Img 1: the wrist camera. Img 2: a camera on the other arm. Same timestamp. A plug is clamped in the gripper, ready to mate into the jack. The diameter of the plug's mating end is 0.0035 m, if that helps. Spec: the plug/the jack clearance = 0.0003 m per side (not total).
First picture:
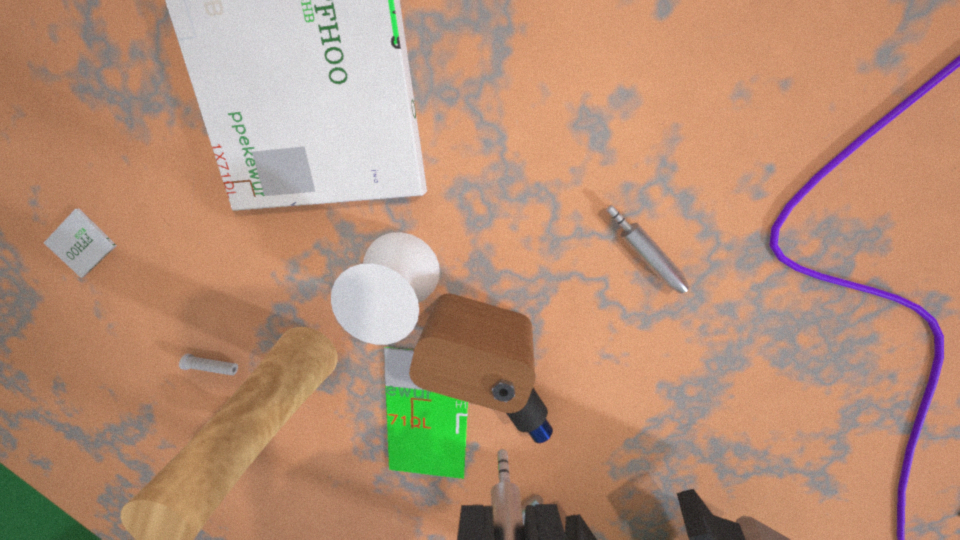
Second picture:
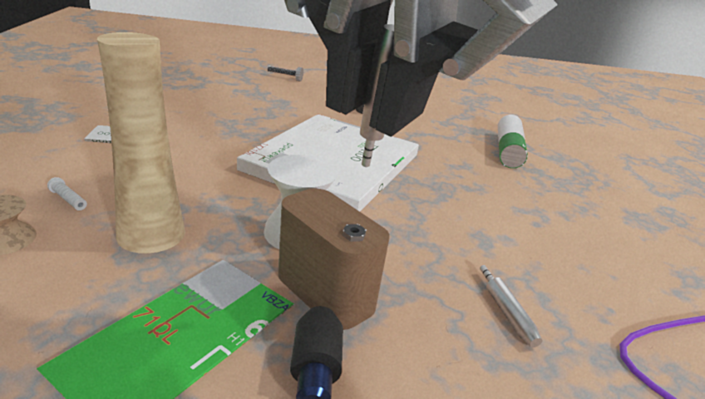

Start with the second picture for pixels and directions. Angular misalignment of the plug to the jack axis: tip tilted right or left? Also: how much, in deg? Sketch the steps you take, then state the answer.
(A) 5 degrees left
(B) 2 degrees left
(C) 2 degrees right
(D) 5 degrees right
Tip at [365, 165]
50 mm back along its center line: [391, 36]
If it were straight, that would be at [385, 29]
The difference has a component of 6.5 px right
At about 3.12 px/mm, that's 6.5 / 3.12 = 2.1 mm
Its tail end leans asin(2.1 / 50) = 2° that way, so its tip points left
Final answer: B
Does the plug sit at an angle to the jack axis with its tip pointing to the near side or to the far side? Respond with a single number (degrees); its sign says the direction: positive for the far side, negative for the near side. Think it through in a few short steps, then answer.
Tip at [365, 165]
50 mm back along its center line: [391, 36]
If it were straight, that would be at [385, 29]
The difference has a component of 4.7 px to the near side
At about 0.62 px/mm, that's 4.7 / 0.62 = 7.6 mm
Its tail end leans asin(7.6 / 50) = 9° that way, so its tip points to the far side
Final answer: 9
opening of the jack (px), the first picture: [503, 392]
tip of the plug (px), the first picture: [502, 451]
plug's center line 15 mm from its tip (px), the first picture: [505, 494]
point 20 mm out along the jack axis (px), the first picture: [501, 428]
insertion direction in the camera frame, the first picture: [0.10, -0.36, 0.93]
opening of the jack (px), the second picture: [354, 230]
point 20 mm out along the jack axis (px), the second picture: [360, 188]
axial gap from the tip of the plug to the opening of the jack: 30.3 mm
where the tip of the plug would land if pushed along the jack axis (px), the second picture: [355, 231]
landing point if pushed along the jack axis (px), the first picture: [505, 393]
